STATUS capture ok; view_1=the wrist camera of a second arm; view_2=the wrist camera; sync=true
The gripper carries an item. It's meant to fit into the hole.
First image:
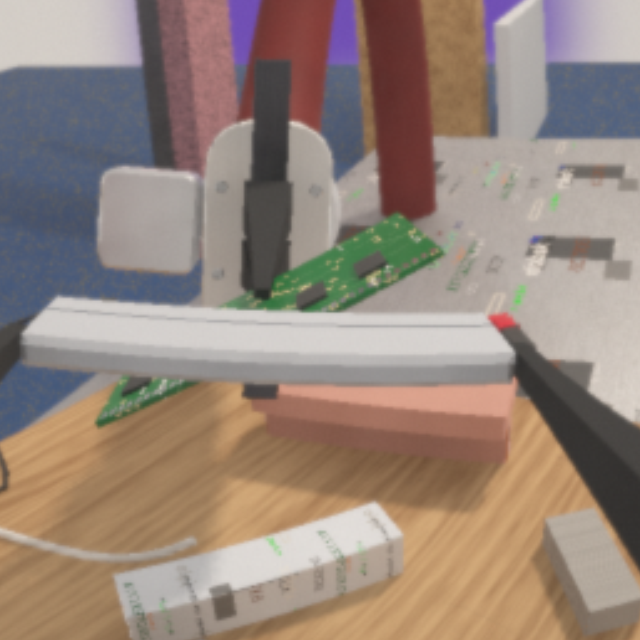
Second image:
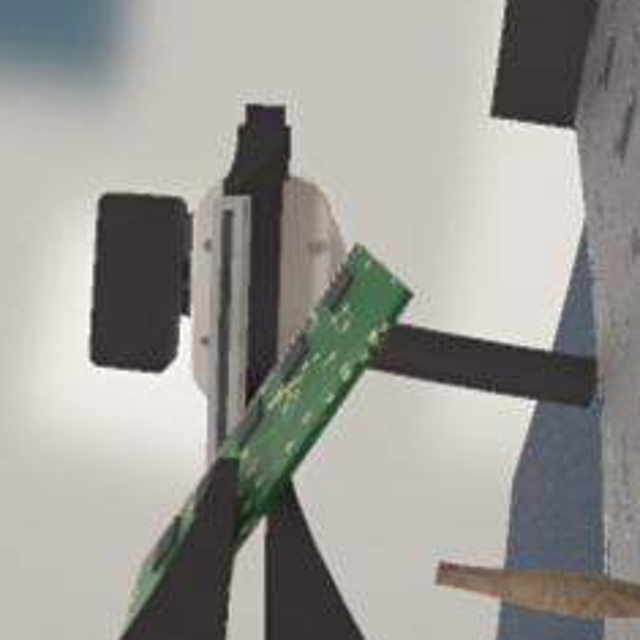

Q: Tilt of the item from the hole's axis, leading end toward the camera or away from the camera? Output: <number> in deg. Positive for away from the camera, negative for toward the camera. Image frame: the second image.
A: 1
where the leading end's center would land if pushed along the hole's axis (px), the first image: (266, 353)
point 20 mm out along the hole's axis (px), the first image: (270, 296)
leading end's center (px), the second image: (249, 412)

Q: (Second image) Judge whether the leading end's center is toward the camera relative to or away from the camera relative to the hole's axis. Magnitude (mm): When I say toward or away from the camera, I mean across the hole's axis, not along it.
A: toward, 1.8 mm
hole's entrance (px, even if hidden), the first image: (269, 325)
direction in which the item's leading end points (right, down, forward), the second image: [0.03, 0.01, 1.00]
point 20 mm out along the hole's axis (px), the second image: (210, 438)
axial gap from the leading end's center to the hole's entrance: 3.9 mm
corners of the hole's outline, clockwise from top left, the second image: (221, 215), (233, 215), (222, 577), (211, 576)
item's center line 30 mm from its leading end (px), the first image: (268, 309)
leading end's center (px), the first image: (266, 346)
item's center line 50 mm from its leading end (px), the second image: (243, 513)
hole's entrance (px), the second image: (221, 407)

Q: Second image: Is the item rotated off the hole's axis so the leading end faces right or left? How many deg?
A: left, 3°

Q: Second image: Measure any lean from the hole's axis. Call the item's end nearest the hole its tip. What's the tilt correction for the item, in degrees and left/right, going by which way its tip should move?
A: 3° right

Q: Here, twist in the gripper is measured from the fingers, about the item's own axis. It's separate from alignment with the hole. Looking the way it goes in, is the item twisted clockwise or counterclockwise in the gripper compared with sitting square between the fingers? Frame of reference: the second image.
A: It's twisted clockwise in the gripper.

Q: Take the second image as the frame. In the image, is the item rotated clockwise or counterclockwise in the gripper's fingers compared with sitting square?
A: clockwise
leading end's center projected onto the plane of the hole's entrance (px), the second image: (250, 406)

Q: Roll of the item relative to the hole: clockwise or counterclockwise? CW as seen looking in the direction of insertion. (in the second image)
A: clockwise

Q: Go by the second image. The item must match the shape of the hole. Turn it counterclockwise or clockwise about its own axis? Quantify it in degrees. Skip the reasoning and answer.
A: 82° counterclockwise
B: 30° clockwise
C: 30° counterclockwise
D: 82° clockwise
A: C

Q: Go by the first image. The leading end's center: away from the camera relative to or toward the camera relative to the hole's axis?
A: away

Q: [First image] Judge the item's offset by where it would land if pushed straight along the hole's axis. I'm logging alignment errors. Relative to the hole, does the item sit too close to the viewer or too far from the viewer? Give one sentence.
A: It sits too far from the viewer.
